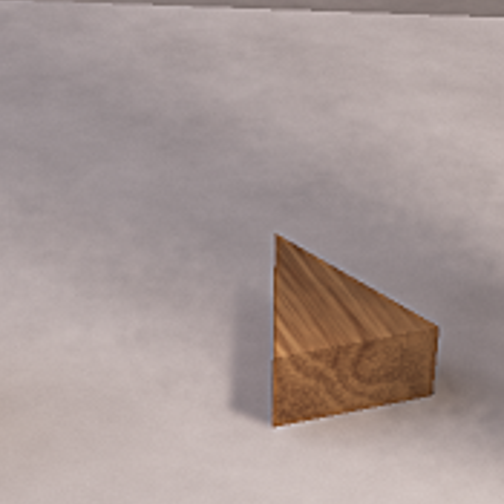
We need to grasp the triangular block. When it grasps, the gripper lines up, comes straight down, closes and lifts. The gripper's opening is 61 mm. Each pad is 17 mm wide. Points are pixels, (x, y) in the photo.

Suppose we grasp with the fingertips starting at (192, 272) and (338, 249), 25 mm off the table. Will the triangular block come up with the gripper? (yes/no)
yes
